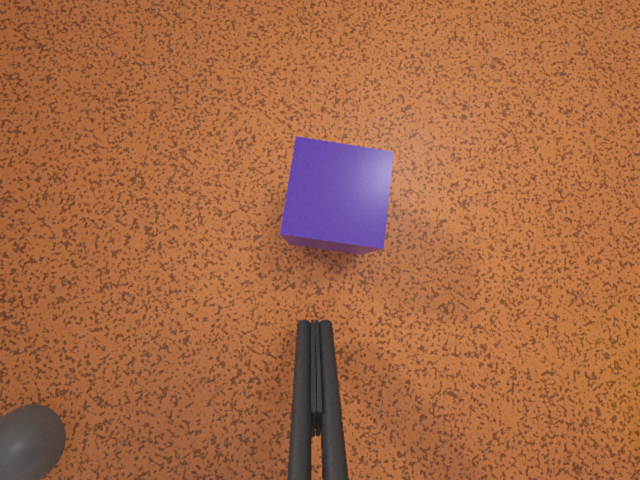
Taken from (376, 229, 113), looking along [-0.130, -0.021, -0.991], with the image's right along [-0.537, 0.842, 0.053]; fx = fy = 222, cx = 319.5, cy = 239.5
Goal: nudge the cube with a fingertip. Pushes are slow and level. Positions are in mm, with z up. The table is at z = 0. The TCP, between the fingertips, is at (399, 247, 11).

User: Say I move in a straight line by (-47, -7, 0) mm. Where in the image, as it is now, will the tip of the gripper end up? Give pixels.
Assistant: (357, 234)

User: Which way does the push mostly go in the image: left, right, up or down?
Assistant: up

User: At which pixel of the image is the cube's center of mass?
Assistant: (333, 205)

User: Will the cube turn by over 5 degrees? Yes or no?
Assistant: Yes

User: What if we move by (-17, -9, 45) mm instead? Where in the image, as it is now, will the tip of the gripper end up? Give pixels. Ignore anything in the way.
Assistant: (326, 305)

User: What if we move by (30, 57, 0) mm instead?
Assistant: (390, 472)
